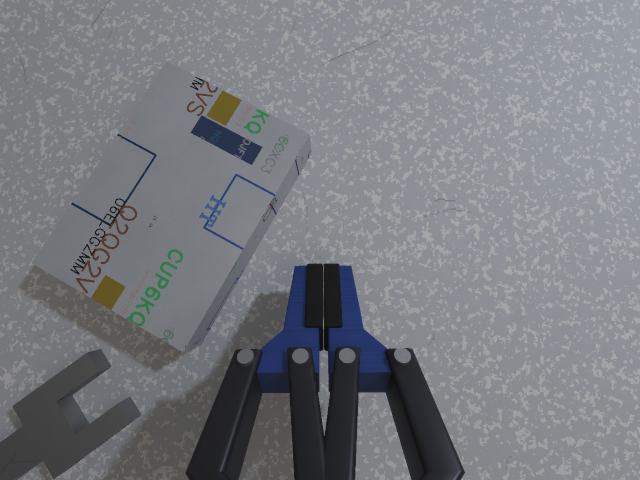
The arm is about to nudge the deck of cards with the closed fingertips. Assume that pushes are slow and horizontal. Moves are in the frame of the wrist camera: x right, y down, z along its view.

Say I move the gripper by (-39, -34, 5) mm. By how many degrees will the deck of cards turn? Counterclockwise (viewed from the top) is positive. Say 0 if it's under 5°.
18
